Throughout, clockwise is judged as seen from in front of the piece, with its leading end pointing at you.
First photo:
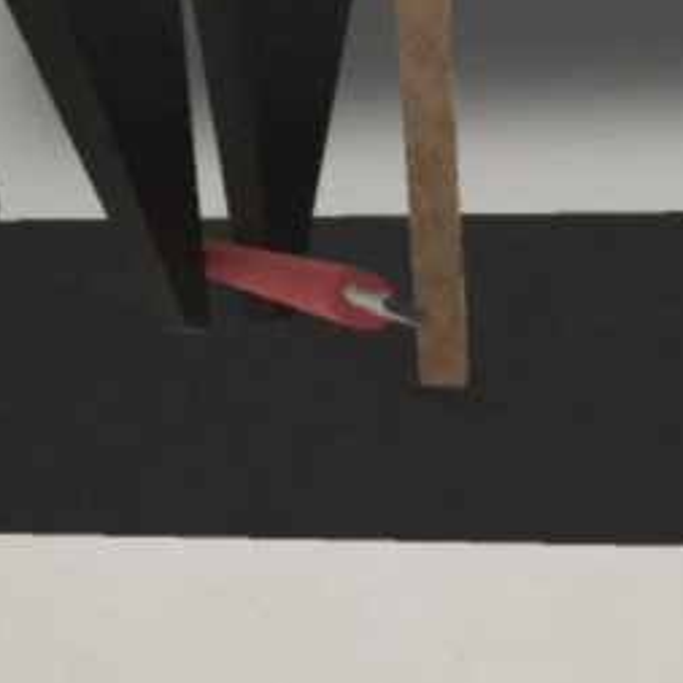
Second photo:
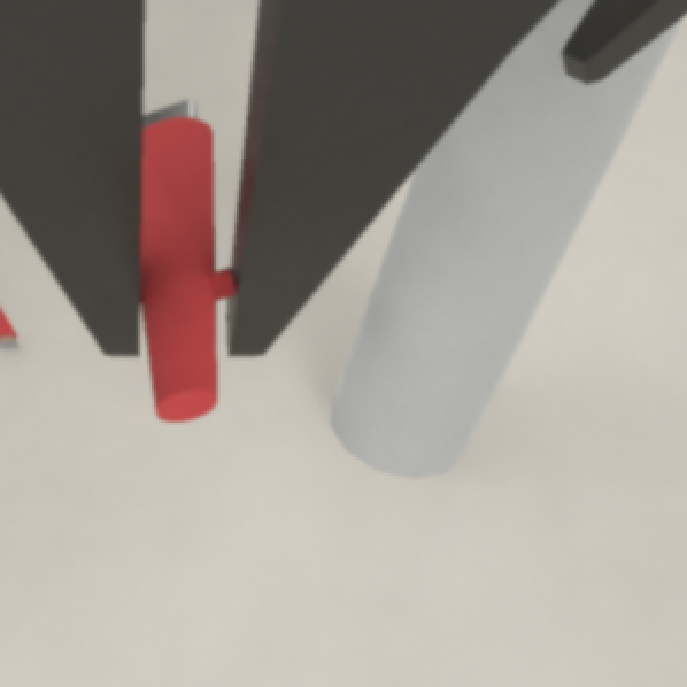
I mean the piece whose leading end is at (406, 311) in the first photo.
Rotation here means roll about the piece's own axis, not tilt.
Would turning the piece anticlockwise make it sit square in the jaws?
yes

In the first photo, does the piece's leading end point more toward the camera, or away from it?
toward

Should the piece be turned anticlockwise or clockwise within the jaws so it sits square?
anticlockwise
